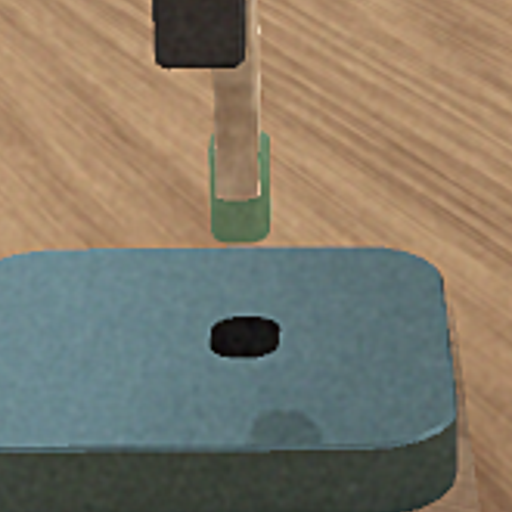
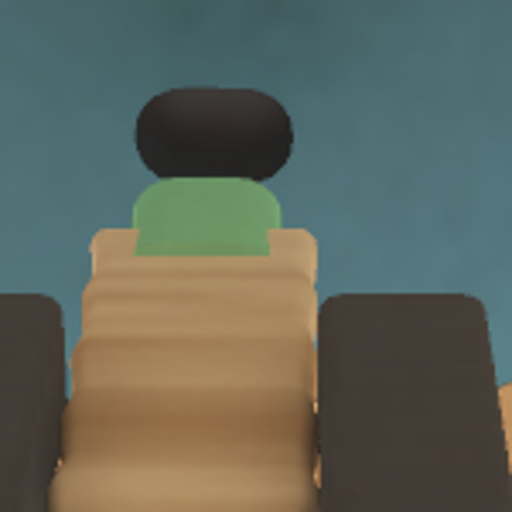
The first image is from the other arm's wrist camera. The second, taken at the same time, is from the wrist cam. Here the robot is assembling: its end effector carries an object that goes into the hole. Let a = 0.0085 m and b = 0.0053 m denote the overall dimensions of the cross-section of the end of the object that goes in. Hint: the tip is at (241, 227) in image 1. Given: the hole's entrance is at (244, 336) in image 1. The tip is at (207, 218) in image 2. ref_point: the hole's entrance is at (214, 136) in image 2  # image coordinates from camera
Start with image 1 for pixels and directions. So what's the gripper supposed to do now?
It's lined up and straight, so push it straight in.
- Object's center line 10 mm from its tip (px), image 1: (238, 123)
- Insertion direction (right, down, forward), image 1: [0.02, 0.90, 0.44]
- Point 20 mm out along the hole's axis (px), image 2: (201, 295)
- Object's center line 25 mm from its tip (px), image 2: (187, 462)
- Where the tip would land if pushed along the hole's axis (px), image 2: (214, 136)
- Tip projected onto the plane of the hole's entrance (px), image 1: (244, 336)
